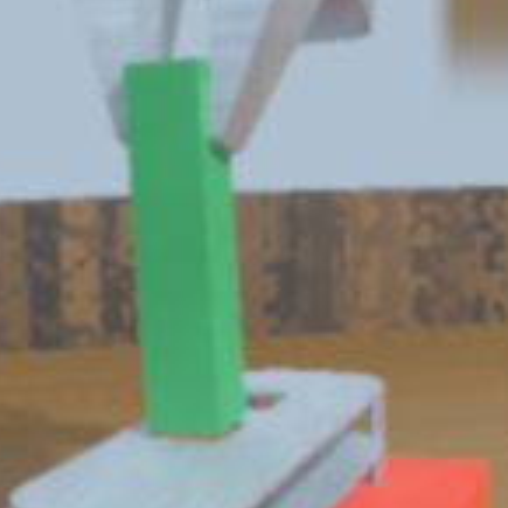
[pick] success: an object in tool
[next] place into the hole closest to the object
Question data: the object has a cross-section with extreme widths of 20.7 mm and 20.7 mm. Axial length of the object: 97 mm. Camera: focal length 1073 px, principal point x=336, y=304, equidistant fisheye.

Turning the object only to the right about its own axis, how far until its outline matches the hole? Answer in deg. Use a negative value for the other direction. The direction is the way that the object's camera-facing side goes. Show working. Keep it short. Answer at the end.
Across its tip, its midline runs from x=164, y=421 to x=234, y=423
Matched to the hole, that would run from x=164, y=421 to x=233, y=424
So it's rolled about 2° to the right
Answer: -2
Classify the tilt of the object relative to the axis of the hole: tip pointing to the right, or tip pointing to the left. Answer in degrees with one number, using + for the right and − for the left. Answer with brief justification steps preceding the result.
Tip at x=198, y=422
50 mm back along its center line: x=185, y=240
If it were straight, that would be at x=192, y=240
The difference has a component of 6.9 px to the left
At about 3.74 px/mm, that's 6.9 / 3.74 = 1.8 mm
Its top leans asin(1.8 / 50) = 2° that way, so its tip points to the right
Answer: 2
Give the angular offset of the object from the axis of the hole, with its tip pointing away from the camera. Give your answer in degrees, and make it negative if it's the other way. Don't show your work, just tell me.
1
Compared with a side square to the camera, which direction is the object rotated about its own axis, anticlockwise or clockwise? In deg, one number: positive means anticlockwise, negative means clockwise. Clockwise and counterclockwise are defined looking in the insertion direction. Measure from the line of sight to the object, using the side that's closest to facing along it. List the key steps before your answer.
Across its tip, its midline runs from x=164, y=421 to x=234, y=423
Square to the camera, that would run from x=161, y=425 to x=236, y=419
So it's rolled about 23° clockwise
Answer: -23
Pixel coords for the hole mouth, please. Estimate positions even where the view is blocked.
x=198, y=429
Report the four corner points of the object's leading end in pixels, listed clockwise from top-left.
x=149, y=431, x=178, y=411, x=246, y=413, x=220, y=434
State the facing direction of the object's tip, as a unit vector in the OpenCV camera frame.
[0.05, 0.99, 0.16]
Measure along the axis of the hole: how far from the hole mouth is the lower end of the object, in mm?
2.3 mm
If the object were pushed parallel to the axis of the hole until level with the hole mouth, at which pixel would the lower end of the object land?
x=199, y=430
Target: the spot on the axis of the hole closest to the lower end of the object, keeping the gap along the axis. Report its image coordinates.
x=198, y=421
